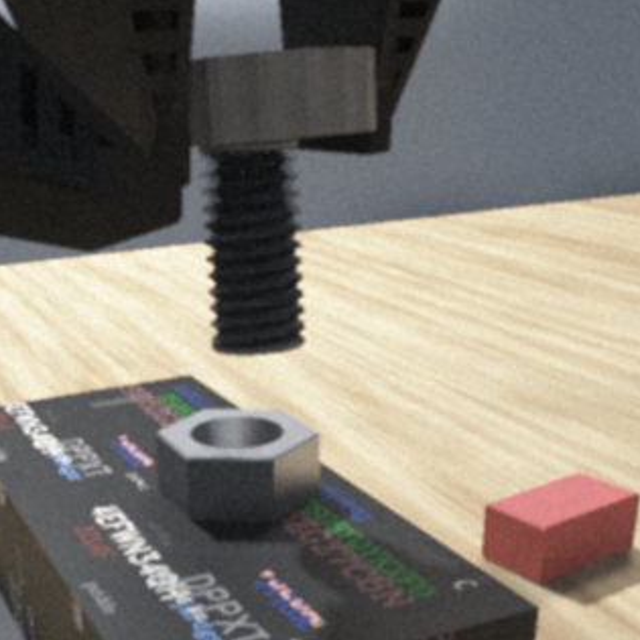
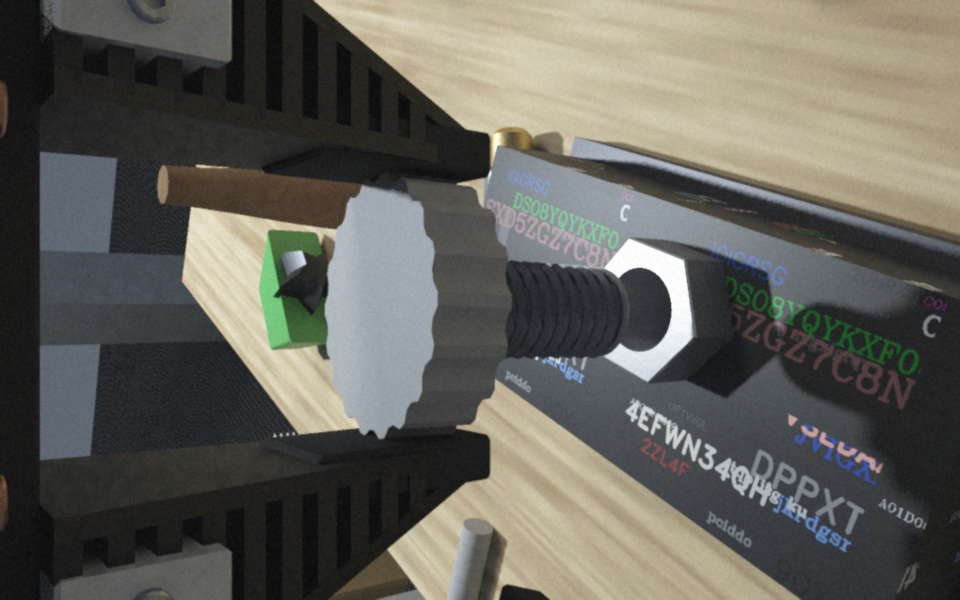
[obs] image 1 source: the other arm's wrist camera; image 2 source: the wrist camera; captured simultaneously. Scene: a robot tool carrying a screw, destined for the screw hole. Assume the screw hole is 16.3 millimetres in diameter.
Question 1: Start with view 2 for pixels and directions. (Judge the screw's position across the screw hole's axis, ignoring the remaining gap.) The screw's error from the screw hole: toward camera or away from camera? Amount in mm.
Toward camera, 6 mm.
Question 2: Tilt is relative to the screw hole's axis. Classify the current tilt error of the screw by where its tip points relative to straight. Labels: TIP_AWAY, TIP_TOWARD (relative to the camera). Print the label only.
TIP_TOWARD
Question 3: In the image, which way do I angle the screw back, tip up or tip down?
Tip up
